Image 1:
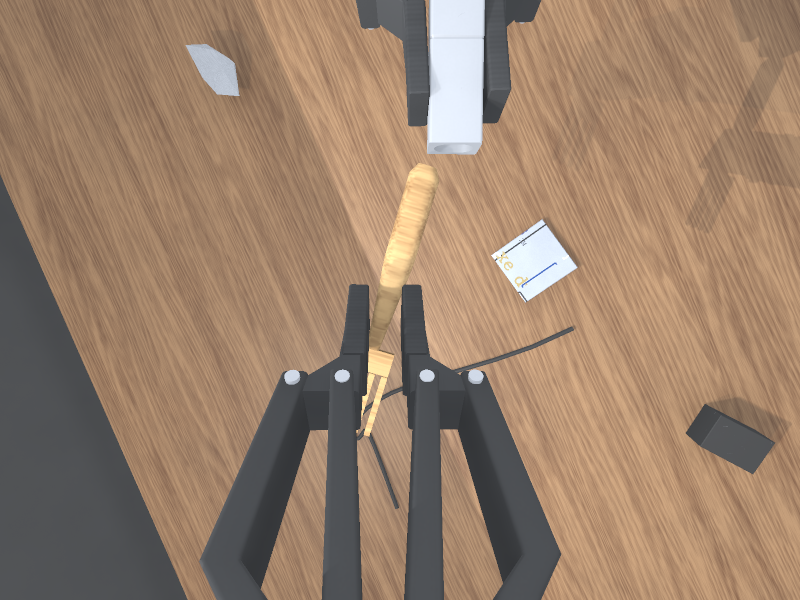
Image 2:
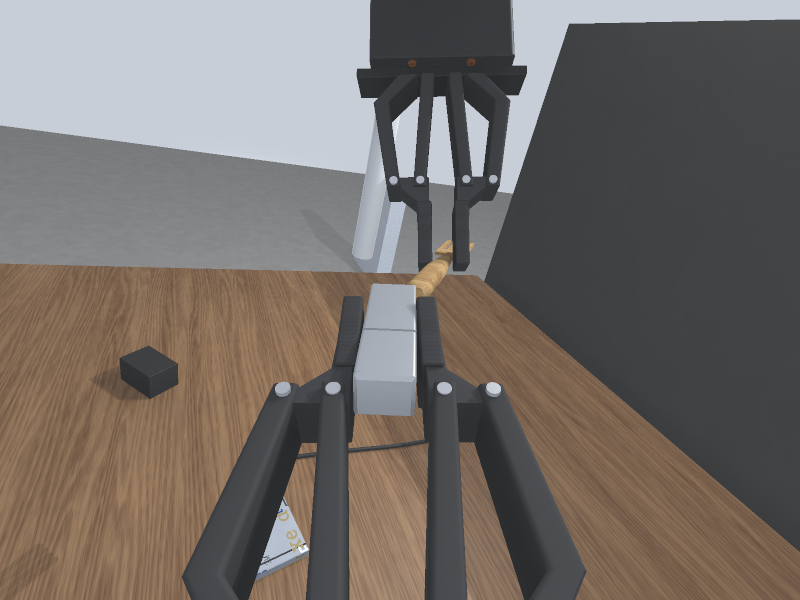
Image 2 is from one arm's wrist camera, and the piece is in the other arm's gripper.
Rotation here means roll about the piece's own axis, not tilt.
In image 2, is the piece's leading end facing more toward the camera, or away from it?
toward

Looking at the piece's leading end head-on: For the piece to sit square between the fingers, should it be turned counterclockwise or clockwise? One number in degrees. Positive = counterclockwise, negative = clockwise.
4
